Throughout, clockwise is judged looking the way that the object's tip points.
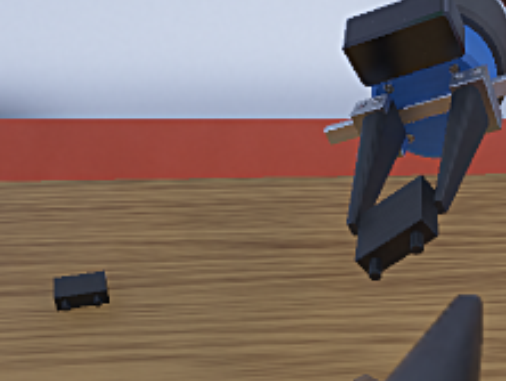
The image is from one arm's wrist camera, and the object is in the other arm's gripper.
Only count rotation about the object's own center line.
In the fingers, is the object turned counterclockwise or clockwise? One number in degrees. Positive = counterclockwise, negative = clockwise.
-16.1
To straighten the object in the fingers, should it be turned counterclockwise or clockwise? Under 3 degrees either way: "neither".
counterclockwise
